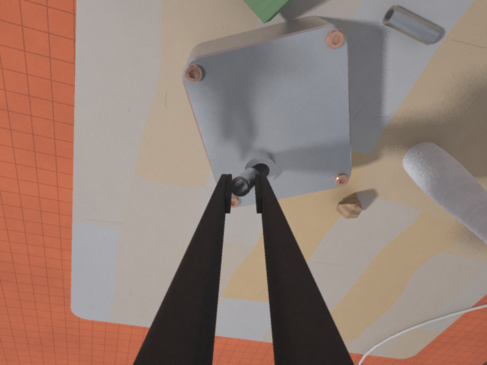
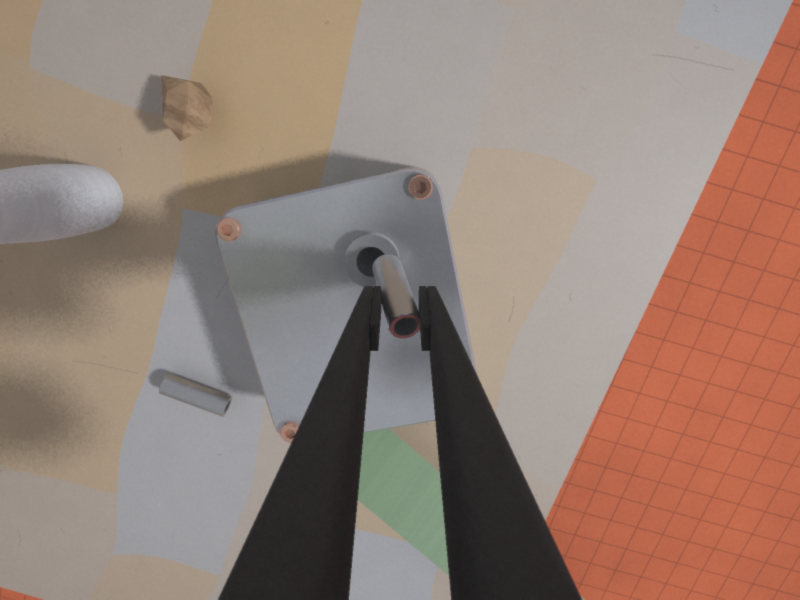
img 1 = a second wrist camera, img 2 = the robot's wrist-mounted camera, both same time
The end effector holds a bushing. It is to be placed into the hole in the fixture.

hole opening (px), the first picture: (260, 171)
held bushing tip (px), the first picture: (251, 176)
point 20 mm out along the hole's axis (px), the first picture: (265, 196)
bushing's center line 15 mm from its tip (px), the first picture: (244, 182)
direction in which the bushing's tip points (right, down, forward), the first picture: [0.20, -0.18, 0.96]
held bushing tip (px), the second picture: (386, 266)
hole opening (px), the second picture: (371, 262)
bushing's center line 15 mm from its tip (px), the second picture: (397, 301)
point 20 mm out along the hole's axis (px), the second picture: (363, 278)
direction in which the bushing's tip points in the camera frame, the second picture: [-0.20, -0.62, 0.76]
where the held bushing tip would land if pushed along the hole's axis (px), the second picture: (388, 263)
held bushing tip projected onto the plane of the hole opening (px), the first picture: (250, 170)
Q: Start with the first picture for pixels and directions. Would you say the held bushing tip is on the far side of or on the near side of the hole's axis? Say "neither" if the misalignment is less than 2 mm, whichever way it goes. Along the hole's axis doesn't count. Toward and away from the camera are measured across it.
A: neither
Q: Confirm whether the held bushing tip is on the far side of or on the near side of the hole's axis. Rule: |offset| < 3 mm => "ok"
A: ok
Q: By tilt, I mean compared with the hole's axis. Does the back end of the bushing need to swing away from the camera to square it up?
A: Yes
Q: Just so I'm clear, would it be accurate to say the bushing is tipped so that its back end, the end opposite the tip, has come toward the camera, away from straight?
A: Yes
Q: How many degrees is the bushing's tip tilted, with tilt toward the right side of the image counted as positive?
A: 10°
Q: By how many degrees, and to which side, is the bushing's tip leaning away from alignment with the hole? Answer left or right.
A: 10 degrees, right
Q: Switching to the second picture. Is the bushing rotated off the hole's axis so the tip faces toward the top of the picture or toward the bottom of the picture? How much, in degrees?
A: 23° up
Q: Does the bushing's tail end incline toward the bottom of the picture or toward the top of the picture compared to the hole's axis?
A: down
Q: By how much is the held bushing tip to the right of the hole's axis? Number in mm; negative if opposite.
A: 4.6
